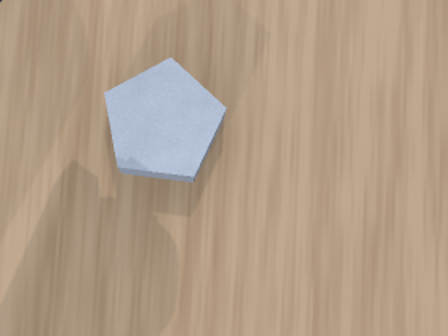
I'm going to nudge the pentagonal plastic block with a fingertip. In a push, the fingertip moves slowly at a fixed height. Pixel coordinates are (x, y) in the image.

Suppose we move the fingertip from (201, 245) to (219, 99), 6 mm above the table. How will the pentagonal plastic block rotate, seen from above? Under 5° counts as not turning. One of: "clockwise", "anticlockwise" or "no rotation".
anticlockwise
